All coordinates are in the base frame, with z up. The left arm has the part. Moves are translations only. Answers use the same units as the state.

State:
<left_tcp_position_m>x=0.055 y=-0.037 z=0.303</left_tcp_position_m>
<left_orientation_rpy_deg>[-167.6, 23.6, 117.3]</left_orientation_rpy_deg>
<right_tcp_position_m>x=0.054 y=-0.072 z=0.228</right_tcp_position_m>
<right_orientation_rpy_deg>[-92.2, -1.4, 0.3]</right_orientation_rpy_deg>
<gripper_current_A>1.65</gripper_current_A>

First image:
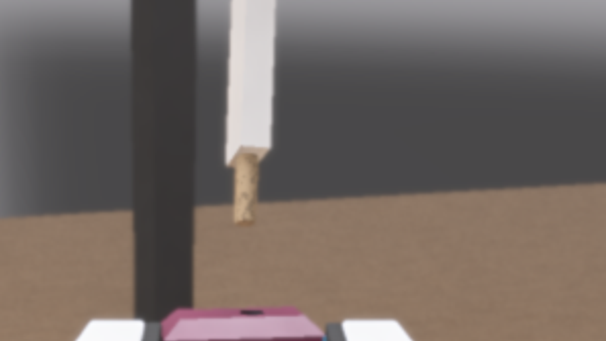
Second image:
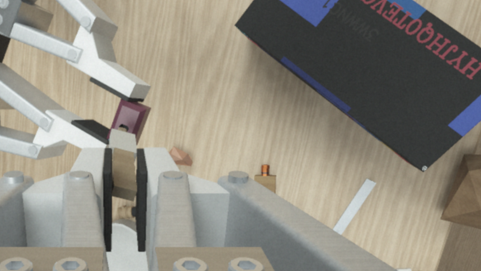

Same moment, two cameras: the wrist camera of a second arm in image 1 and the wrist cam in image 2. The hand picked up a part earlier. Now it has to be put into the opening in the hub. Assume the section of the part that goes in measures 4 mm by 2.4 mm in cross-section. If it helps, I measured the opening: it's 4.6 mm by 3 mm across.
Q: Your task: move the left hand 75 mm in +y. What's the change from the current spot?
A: x=0.000 y=0.075 z=0.000
